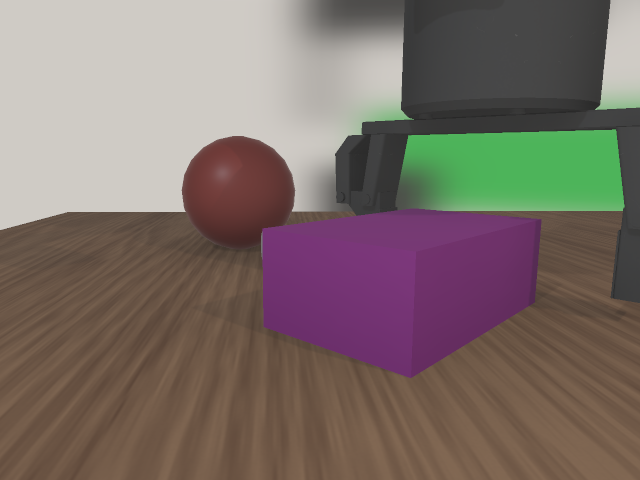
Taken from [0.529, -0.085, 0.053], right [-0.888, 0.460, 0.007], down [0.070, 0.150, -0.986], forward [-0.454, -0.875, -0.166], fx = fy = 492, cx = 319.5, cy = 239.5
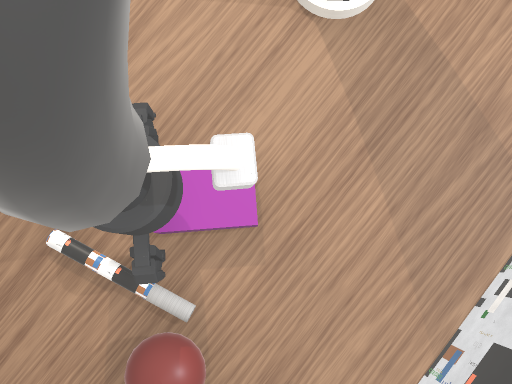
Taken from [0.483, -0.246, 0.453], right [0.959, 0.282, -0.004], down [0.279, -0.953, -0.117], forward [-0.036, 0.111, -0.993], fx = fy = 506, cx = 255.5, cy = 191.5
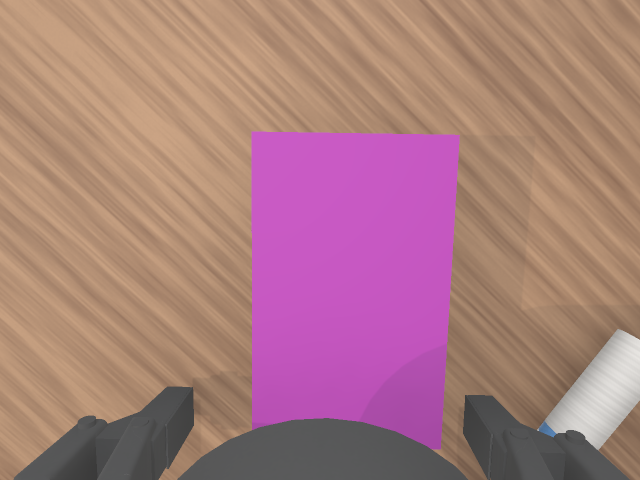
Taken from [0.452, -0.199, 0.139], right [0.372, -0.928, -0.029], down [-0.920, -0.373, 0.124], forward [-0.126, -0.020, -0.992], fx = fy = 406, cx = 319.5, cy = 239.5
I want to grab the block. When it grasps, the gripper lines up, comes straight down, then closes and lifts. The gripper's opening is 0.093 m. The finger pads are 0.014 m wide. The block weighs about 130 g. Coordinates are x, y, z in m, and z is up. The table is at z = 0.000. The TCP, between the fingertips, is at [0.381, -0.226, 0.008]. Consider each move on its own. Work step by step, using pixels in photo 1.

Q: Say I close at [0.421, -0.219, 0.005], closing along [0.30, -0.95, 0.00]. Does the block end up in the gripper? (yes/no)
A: Open fingertips: [323, 273] and [550, 328]
Their height above the table: 0.005 m
Way in: clear.
The fingers overlap it by 0.027 m from their tips.
Width at the pads: 0.053 m
Once gripped, the pads press on it head-on.
Weight: about 130 g
Center of mass: [412, 269], 0.007 m horizontally from the middle of where it's gripped
The pads can hold that.
Answer: yes

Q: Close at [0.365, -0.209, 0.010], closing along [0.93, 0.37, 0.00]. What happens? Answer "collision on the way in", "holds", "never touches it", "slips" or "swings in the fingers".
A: Open fingertips: [503, 296] and [579, 254]
Their height above the table: 0.010 m
Way in: a finger hits the block at [504, 229].
Answer: collision on the way in

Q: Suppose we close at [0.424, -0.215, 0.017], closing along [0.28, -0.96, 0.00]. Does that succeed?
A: Open fingertips: [324, 245] and [561, 290]
Their height above the table: 0.017 m
Way in: clear.
The fingers overlap it by 0.014 m from their tips.
Width at the pads: 0.054 m
Once gripped, the pads press on it head-on.
Weight: about 130 g
Center of mass: [412, 269], 0.003 m horizontally from the middle of where it's gripped
The pads can hold that.
Answer: Yes

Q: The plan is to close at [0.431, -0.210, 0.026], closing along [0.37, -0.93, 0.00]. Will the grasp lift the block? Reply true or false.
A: Open fingertips: [305, 227] and [568, 261]
Their height above the table: 0.026 m
Way in: clear.
The fingers overlap it by 0.005 m from their tips.
Width at the pads: 0.053 m
Once gripped, the pads press on it head-on.
Weight: about 130 g
Center of mass: [412, 269], 0.006 m horizontally from the middle of where it's gripped
The pads can hold that.
Answer: true

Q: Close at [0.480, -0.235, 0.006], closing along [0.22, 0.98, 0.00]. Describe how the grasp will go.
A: Open fingertips: [229, 270] and [260, 356]
Their height above the table: 0.006 m
Way in: clear.
The fingers overlap it by 0.026 m from their tips.
They only catch its edge, so the first finger pushes it aside.
Answer: A finger catches its edge, and pushes it aside.

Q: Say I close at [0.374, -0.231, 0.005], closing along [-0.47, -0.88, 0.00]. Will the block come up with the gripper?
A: Open fingertips: [533, 308] and [457, 253]
Their height above the table: 0.005 m
Way in: clear.
The fingers overlap it by 0.027 m from their tips.
They meet a corner or a slope.
That's too steep for friction to hold.
Answer: No.
